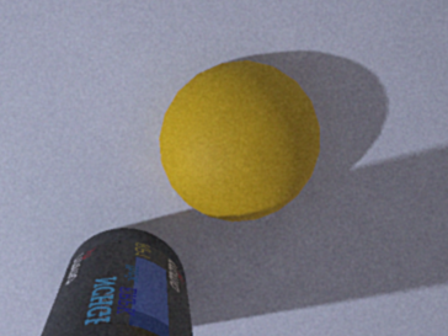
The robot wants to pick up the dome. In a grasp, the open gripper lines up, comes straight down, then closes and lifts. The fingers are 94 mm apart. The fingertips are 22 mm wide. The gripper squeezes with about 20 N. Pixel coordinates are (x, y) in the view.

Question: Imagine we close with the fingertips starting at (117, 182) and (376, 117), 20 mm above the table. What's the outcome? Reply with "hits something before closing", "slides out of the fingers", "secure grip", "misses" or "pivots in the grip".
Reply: slides out of the fingers
